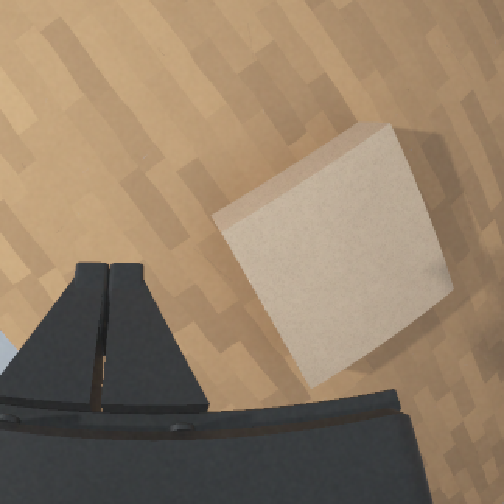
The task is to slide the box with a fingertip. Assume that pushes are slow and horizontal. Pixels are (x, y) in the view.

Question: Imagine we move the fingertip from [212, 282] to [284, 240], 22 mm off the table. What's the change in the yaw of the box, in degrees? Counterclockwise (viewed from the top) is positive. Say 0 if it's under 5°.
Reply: -13
